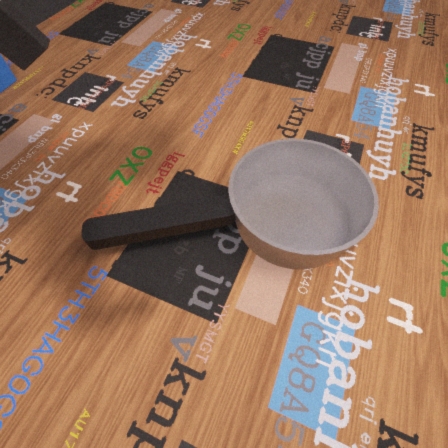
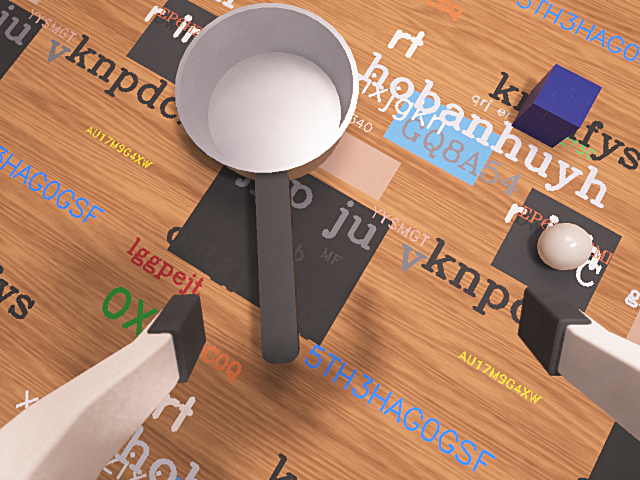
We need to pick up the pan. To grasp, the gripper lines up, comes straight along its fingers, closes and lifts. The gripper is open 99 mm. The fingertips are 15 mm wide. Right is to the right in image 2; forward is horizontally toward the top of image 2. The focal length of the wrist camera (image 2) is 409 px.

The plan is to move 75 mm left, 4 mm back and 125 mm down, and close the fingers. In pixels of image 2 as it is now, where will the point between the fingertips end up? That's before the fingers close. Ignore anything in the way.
(223, 320)

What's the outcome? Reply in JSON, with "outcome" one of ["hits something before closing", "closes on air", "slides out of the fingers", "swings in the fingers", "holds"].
{"outcome": "swings in the fingers"}

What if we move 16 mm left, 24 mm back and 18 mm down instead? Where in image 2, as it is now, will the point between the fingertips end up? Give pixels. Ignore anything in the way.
(311, 384)

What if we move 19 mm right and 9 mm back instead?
(421, 345)

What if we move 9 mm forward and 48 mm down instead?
(351, 293)
